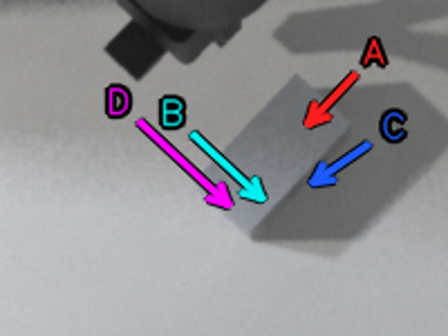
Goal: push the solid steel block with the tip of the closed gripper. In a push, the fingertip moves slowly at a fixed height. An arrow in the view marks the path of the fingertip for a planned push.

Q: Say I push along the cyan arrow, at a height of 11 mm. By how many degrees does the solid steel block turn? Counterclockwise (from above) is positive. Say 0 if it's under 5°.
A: 38
